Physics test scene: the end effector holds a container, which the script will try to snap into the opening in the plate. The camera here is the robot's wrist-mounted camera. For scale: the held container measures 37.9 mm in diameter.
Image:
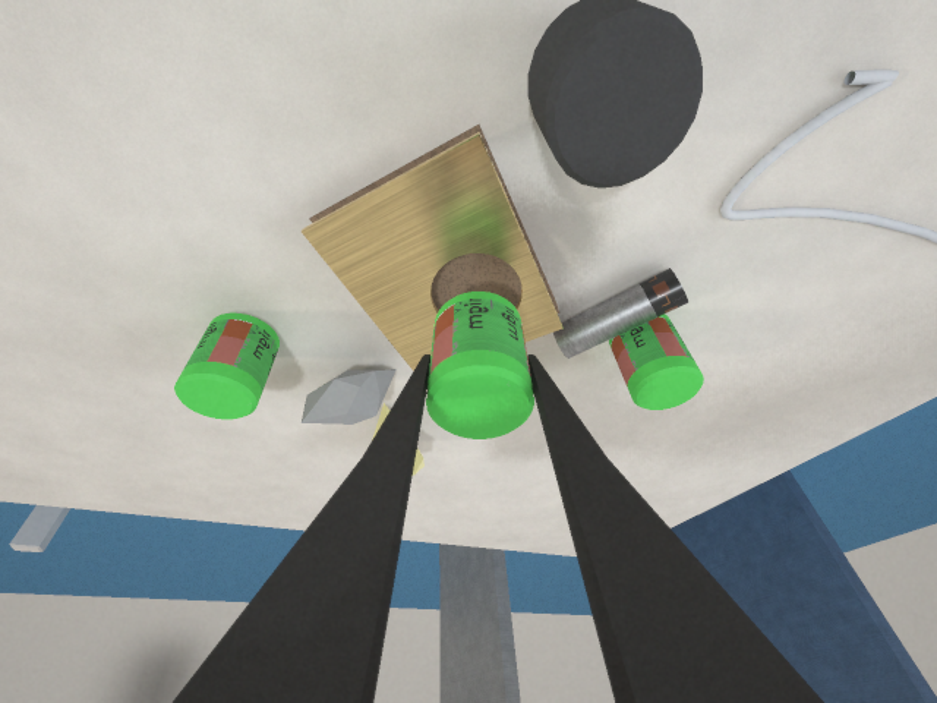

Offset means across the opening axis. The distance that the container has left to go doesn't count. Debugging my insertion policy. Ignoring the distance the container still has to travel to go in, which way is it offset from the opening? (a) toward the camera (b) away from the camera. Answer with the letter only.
a
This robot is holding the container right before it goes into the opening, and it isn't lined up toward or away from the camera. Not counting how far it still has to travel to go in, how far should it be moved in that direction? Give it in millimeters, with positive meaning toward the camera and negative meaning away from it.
-1.9 mm
